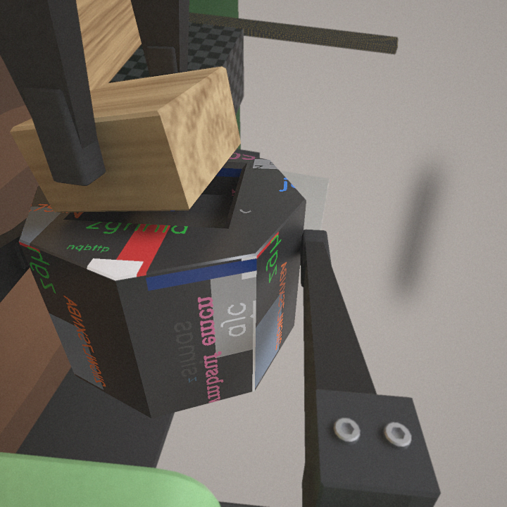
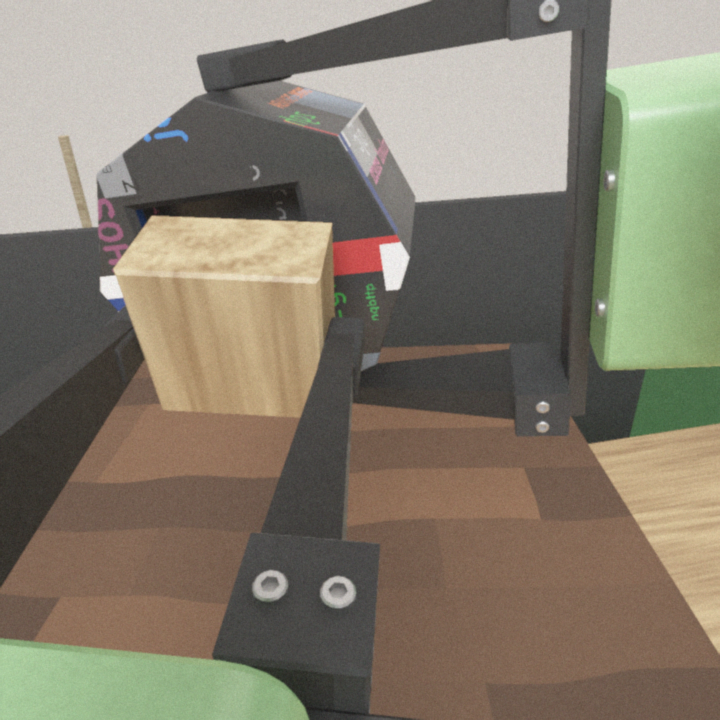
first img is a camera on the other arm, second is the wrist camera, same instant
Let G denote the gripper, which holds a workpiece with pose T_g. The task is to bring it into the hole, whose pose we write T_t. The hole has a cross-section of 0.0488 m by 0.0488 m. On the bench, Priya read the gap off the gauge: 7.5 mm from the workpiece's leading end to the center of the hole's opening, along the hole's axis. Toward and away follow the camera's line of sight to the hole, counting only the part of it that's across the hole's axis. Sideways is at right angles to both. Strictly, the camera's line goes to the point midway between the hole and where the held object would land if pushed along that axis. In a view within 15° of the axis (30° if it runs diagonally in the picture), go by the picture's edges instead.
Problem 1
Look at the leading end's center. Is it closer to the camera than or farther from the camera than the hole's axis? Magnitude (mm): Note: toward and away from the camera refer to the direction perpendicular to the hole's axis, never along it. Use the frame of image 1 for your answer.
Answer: closer, 7 mm
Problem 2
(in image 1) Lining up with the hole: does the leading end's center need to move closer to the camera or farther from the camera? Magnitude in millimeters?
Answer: farther, 7 mm
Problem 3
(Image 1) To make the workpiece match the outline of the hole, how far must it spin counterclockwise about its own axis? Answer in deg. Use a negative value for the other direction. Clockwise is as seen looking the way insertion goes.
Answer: 10.6
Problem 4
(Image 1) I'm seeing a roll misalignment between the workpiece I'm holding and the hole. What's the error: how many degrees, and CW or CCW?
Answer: 10.6° CW
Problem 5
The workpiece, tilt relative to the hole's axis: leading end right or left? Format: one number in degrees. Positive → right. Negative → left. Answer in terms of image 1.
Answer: 10.2
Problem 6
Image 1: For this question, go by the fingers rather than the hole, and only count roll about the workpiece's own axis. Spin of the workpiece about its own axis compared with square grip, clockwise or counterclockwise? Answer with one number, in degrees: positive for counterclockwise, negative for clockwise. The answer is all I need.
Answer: -0.1
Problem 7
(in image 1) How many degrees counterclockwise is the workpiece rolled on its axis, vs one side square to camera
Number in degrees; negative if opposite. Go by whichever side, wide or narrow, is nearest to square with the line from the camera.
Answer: -35.2
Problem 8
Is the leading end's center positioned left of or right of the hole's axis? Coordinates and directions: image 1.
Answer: left
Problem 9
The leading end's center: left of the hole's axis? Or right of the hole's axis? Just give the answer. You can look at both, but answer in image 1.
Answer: left
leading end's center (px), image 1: (155, 177)
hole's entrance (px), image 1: (168, 187)
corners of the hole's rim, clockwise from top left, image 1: (127, 159), (241, 164), (223, 225), (72, 216)
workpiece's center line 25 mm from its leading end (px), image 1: (128, 101)
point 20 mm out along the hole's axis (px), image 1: (160, 132)
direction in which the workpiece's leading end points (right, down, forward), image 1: [0.18, 0.80, 0.57]
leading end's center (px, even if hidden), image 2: (253, 292)
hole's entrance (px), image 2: (234, 281)
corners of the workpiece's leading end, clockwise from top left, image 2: (157, 217), (328, 224), (333, 354), (192, 347)
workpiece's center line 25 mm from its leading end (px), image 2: (232, 349)
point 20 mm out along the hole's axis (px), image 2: (211, 311)
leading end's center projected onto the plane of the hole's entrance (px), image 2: (260, 281)
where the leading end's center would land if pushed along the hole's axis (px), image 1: (158, 196)
